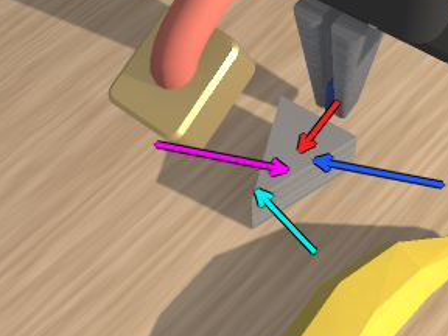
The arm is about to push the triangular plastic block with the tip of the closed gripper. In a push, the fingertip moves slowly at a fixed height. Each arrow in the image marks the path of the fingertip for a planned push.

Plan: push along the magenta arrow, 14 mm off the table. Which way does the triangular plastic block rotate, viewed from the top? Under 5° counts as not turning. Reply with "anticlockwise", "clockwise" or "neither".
anticlockwise
